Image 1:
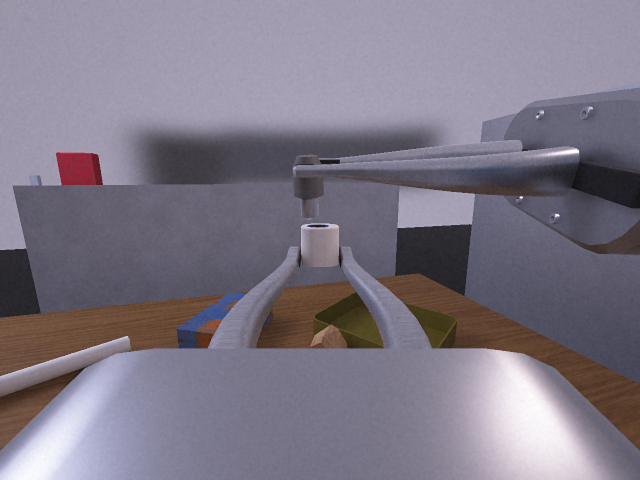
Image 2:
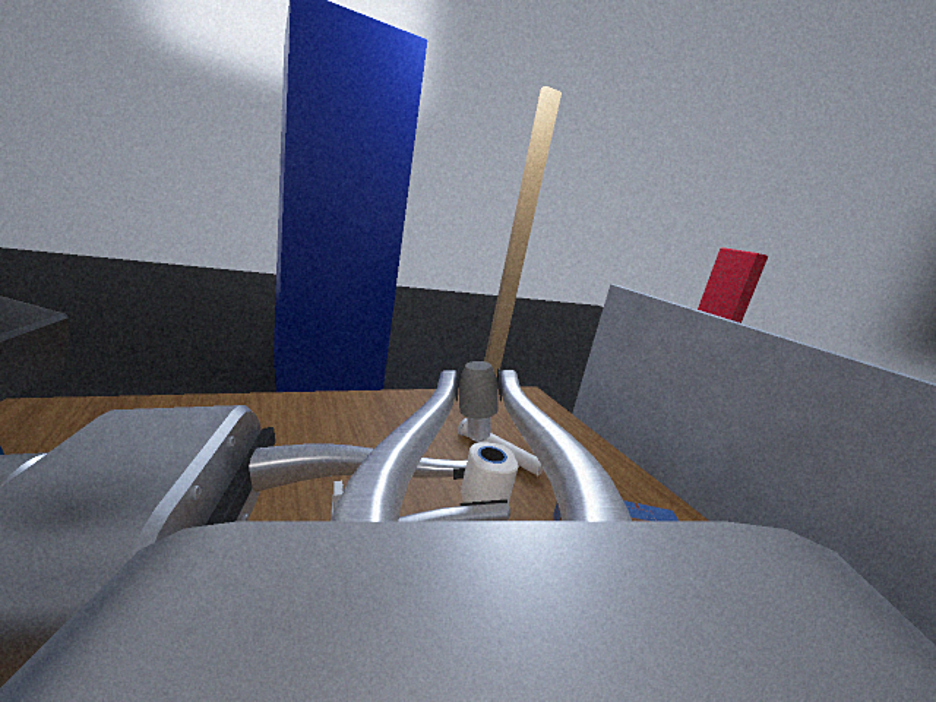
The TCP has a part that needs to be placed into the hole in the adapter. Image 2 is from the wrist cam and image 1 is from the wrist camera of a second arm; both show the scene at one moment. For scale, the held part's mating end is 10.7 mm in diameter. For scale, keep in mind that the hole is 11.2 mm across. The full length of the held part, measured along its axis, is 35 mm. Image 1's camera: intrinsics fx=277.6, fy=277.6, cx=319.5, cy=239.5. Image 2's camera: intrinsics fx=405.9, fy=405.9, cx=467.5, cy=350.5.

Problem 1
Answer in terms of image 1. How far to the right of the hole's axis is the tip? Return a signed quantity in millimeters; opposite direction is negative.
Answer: -4.6
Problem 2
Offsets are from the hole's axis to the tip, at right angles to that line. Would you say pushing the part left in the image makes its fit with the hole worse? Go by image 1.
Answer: Yes
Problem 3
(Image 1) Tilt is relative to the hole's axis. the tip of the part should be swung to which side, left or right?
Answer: left
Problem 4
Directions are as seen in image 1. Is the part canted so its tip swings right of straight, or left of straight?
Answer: Right
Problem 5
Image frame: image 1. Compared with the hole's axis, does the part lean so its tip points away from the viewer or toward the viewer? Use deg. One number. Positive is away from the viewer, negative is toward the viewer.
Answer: 11
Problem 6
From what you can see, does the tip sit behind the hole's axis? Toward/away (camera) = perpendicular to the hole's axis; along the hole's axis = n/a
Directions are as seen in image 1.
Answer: No
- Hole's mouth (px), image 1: x=317, y=226
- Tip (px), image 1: x=310, y=217
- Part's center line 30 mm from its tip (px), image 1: x=307, y=166
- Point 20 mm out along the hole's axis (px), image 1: x=317, y=193
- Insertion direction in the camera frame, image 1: [0.00, 0.98, 0.20]
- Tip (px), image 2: x=478, y=437
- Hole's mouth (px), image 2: x=492, y=454
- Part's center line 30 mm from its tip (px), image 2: x=478, y=377
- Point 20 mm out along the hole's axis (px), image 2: x=501, y=416
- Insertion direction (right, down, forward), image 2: [-0.18, 0.93, 0.32]
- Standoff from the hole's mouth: 5.9 mm
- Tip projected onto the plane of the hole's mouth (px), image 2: x=476, y=448
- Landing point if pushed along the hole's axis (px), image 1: x=310, y=227
